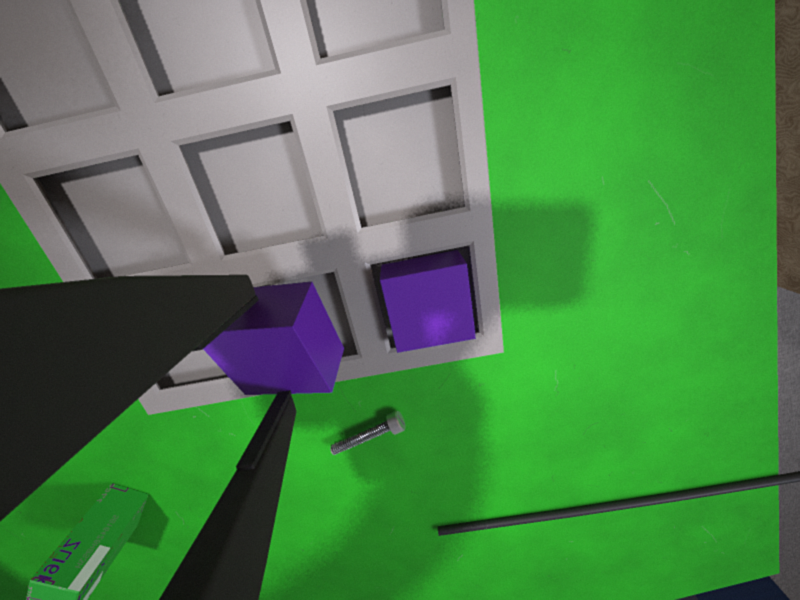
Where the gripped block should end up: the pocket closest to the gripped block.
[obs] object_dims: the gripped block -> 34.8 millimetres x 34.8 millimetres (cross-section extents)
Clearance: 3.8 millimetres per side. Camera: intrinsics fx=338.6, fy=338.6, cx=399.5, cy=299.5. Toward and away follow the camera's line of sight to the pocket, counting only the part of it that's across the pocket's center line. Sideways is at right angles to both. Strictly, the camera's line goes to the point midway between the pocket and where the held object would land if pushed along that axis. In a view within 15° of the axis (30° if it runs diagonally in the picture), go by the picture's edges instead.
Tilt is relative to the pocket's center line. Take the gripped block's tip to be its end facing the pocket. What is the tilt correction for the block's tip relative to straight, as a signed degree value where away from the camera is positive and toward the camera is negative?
+20°
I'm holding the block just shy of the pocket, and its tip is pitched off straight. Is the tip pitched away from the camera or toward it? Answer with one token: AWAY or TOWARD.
TOWARD
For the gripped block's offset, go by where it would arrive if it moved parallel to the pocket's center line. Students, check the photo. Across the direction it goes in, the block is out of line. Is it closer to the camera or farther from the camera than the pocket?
Closer
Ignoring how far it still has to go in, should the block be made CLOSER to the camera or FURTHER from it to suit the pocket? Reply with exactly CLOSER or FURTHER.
FURTHER
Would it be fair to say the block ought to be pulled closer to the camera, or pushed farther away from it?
pushed
